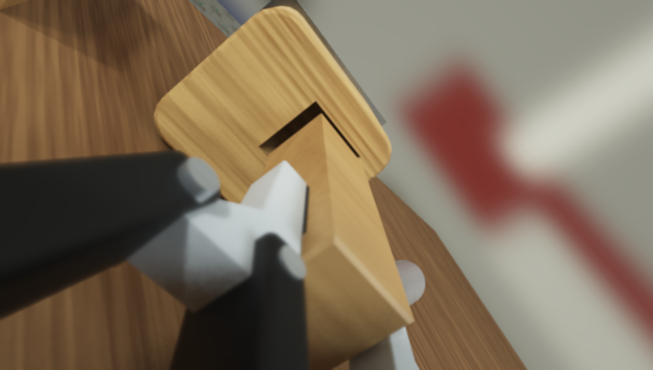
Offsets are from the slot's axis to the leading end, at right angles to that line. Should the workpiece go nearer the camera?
Yes

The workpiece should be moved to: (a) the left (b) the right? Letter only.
a

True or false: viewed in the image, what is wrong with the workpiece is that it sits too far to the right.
True
